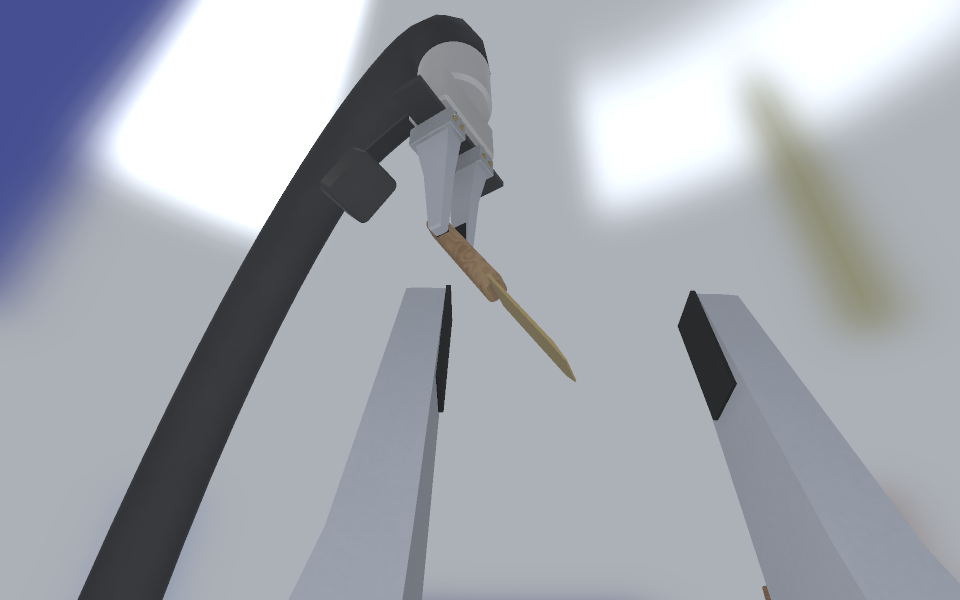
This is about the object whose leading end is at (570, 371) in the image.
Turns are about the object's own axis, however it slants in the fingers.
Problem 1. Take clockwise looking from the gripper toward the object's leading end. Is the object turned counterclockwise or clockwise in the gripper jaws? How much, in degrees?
12° counterclockwise

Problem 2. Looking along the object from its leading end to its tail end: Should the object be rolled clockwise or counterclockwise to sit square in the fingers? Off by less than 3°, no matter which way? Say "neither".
Counterclockwise

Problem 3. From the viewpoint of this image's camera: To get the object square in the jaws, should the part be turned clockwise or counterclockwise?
Counterclockwise
